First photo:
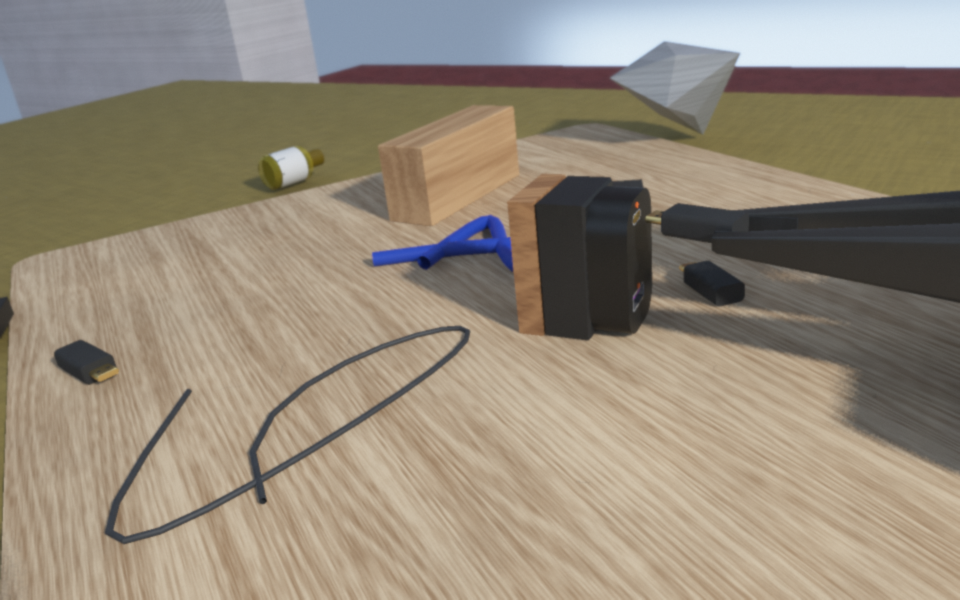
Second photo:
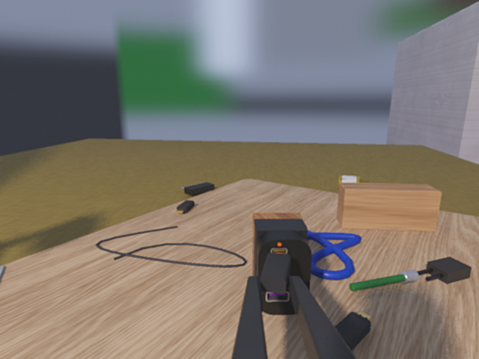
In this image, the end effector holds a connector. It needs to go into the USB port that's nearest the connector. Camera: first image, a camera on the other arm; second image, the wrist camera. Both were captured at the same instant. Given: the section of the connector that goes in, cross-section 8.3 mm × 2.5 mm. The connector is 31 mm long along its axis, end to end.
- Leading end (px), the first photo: x=650, y=216
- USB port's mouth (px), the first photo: x=636, y=217
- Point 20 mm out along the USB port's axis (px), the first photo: x=696, y=220
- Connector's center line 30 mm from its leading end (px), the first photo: x=736, y=228
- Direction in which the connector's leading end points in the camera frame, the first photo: [-0.75, -0.20, 0.63]
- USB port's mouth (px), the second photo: x=279, y=251
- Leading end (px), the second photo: x=280, y=254
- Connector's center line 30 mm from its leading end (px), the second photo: x=273, y=283
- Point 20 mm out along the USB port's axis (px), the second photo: x=284, y=269
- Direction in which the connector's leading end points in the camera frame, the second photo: [0.24, -0.23, 0.94]
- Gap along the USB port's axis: 5 mm
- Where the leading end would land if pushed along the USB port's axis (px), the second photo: x=279, y=250
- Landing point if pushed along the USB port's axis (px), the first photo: x=636, y=215
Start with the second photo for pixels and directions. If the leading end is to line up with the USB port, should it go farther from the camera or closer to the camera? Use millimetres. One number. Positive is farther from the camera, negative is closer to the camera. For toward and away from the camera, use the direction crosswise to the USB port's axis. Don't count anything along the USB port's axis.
1
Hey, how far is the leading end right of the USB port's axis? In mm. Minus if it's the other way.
0
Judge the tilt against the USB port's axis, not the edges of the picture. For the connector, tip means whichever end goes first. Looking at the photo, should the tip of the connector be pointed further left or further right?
It should be pointed further left.
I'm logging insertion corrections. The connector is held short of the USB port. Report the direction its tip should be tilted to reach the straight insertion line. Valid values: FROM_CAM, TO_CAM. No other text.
TO_CAM
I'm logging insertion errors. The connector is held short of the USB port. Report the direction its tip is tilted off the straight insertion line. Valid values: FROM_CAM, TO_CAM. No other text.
FROM_CAM
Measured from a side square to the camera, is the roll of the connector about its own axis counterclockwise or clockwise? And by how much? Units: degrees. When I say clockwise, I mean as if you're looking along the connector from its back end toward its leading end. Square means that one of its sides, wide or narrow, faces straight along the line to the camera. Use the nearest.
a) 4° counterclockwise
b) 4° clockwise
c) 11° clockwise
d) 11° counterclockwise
d
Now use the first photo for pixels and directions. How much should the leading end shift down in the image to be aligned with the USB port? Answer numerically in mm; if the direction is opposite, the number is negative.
1
